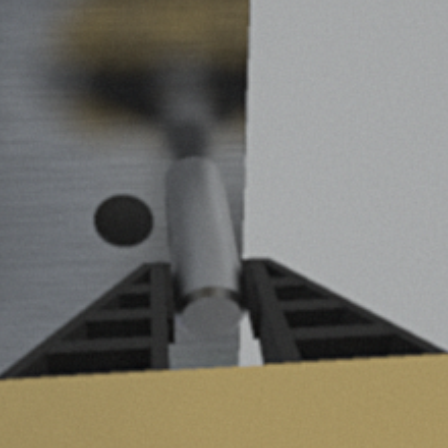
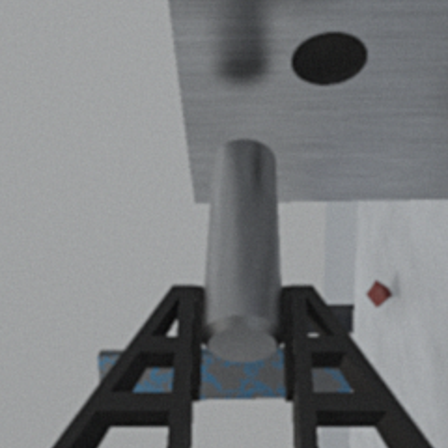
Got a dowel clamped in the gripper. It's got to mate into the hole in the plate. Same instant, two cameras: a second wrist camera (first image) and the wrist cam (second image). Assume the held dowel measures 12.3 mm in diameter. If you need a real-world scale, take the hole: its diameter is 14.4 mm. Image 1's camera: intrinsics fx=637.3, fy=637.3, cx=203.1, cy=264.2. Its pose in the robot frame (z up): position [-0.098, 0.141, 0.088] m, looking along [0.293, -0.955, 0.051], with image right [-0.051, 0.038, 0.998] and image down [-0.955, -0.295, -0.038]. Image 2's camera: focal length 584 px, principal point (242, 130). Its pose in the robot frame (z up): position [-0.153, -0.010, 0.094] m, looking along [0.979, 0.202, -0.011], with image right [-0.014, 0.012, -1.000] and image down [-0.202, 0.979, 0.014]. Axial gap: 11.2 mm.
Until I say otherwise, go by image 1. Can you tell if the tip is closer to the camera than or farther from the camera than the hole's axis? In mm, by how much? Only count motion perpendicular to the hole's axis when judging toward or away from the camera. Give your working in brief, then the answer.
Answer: Image 1: tip at (192, 178), hole at (123, 221)
Image 2: tip at (244, 158), hole at (329, 60)
Let g be the gap along the axis, d the offset away from image 1's camera, and s the offset to the right in image 1
s ≈ 15.3 mm
In image 1 it looks -10.5 mm out along the axis: 0.47 g + 0.88 d - 0.09 s = -10.5
In image 2 it looks 16.2 mm out along the axis: 0.73 g - 0.66 d - 0.18 s = 16.2
Solving: g = 11.2 mm, d = -16.3 mm
Answer: closer, 16.3 mm

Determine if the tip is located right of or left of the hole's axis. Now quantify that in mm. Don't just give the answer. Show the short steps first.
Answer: Tip at (192, 178), hole at (123, 221)
Gap along the axis ≈ 11.2 mm
Pushed straight in, it lands at (190, 157)
Its miss has a component of 66.4 px right
Scale that way ≈ 4.33 px/mm
Offset = 66.4 / 4.33 = 15.3 mm
Answer: right, 15.3 mm

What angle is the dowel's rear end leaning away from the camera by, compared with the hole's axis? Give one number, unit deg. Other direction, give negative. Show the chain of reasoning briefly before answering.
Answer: If it were straight, the dowel would be seen about 24° from end-on
It's seen about 36° from end-on
Its rear end leans 36 - 24 = 12° farther from the camera, so its tip points closer to the camera
Answer: 12

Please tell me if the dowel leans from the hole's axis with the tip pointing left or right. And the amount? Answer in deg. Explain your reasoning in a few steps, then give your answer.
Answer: Tip at (192, 178)
30 mm back along its center line: (206, 277)
If it were straight, that would be at (201, 250)
The difference has a component of 6.4 px right
At about 5.73 px/mm, that's 6.4 / 5.73 = 1.1 mm
Its rear end leans asin(1.1 / 30) = 2° that way, so its tip points left
Answer: left, 2°

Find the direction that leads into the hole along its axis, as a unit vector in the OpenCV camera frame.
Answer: [-0.06, -0.53, 0.85]

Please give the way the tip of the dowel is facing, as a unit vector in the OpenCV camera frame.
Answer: [-0.09, -0.68, 0.72]

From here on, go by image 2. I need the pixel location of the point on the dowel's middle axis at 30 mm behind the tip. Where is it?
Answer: (242, 290)

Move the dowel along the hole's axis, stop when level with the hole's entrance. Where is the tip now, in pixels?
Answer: (243, 113)
